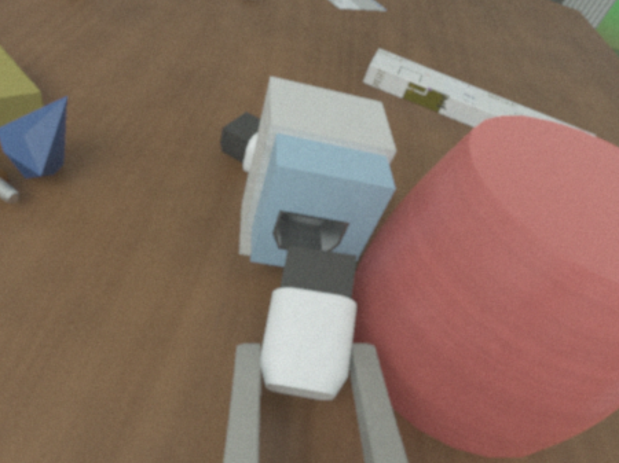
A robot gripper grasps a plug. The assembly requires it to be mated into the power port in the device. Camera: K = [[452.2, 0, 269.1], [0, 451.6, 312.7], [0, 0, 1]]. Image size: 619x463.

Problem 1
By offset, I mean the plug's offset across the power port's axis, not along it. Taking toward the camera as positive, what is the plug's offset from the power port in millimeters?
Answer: -1 mm
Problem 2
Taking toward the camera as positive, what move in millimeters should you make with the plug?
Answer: 1 mm
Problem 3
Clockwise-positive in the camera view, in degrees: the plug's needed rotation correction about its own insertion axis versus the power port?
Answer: 12.8°
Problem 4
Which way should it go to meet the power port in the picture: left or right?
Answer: Left
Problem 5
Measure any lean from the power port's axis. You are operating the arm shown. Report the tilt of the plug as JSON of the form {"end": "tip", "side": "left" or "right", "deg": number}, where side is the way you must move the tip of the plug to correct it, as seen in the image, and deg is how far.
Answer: {"end": "tip", "side": "left", "deg": 12.8}
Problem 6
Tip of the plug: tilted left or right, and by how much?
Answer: Right by 12.8°
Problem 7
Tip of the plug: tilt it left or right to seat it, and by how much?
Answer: Left by 12.8°
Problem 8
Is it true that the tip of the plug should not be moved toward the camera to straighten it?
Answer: Yes
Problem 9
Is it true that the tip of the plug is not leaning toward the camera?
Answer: No
